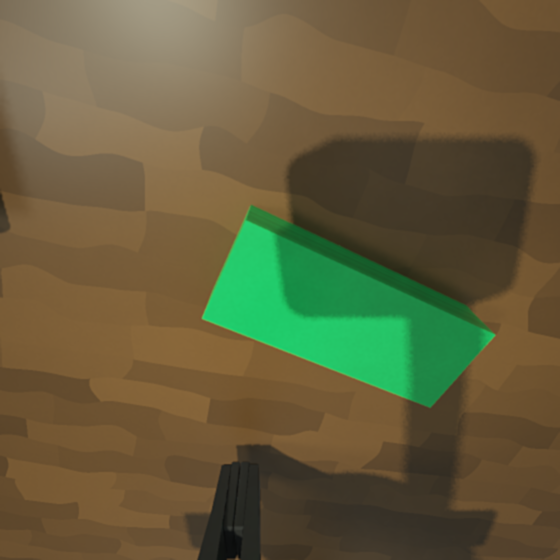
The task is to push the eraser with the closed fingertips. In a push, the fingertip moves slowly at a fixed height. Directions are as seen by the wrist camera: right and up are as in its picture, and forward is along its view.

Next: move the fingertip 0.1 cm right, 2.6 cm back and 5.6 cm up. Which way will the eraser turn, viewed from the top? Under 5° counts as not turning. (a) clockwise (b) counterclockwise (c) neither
a
